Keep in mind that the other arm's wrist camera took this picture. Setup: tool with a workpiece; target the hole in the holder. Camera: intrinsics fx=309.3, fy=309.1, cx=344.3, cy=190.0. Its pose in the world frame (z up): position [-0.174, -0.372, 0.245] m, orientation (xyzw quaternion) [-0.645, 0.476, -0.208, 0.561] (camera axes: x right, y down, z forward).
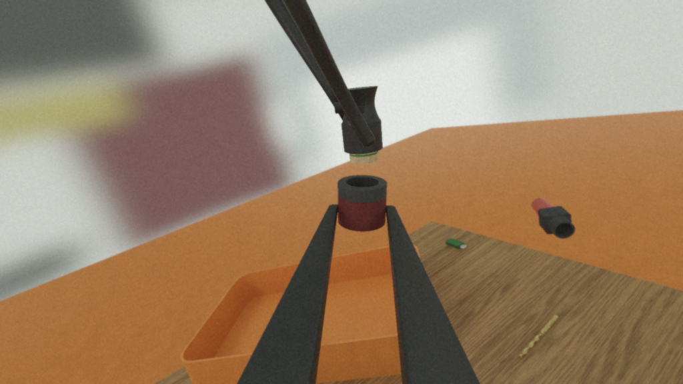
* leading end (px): (364, 160)
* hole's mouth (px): (362, 181)
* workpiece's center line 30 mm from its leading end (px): (359, 103)
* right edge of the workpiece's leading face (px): (378, 158)
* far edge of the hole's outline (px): (362, 177)
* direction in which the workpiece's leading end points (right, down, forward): [0.11, 0.93, 0.35]
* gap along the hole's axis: 12 mm
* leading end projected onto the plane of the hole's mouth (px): (363, 181)
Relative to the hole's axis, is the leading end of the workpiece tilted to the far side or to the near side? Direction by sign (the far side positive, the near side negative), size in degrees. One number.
2
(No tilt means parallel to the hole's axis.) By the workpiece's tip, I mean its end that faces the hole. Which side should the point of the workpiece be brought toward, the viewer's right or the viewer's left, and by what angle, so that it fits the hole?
The viewer's left, 6°
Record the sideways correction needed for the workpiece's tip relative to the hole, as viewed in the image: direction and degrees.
Left, 6°
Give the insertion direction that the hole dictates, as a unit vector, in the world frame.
[-0.09, 0.25, -0.96]
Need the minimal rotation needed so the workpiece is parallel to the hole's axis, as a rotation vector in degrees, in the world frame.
[5, 4, 1]
